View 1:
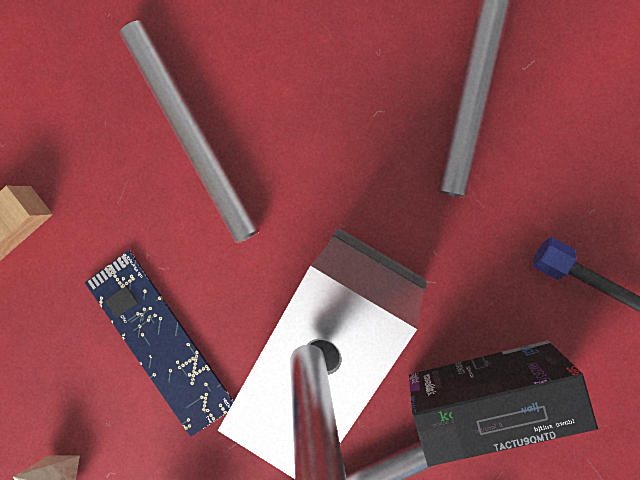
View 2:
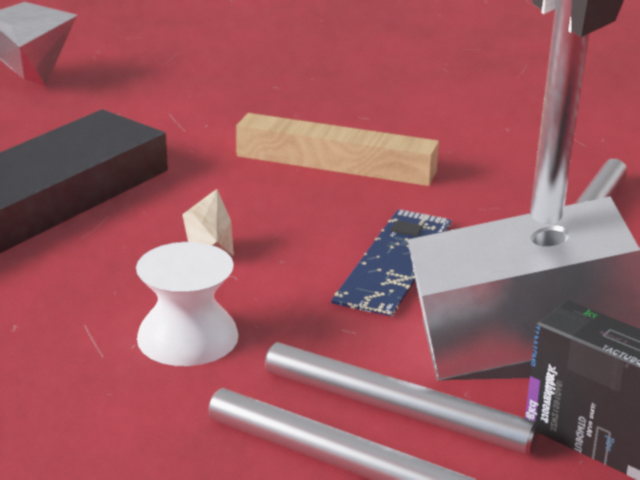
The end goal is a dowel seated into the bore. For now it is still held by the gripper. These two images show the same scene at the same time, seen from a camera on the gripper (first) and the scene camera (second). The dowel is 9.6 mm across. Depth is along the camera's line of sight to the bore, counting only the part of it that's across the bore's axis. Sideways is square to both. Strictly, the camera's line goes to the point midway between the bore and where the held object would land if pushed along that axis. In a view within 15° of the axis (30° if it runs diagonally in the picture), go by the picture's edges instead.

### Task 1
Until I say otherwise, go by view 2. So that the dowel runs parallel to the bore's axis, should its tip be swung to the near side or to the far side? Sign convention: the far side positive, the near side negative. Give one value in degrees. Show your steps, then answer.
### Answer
If it were straight, the dowel would be seen about 60° from end-on
It's seen about 47° from end-on
Its back end leans 60 - 47 = 13° to the near side, so its tip points to the far side
So: -13
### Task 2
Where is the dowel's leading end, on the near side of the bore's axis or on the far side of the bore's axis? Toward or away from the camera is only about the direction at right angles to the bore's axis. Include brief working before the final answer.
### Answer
View 2: tip at (546, 215), bore at (549, 236)
View 1: tip at (307, 359), bore at (322, 357)
Let g be the gap along the axis, d the offset away from view 2's camera, and s the offset to the right in view 2
s ≈ -0.2 mm
In view 2 it looks 6.4 mm out along the axis: 0.86 g + 0.52 d = 6.4
In view 1 it looks -3.4 mm across the axis (right is positive): -0.98 d + 0.22 s = -3.4
Solving: g = 5.4 mm, d = 3.4 mm
So: Far side
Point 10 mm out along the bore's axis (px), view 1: (313, 374)
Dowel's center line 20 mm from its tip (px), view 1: (311, 398)
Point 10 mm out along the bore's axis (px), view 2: (545, 207)
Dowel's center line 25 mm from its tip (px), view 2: (554, 151)
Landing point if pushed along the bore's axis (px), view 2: (548, 230)
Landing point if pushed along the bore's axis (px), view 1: (312, 350)
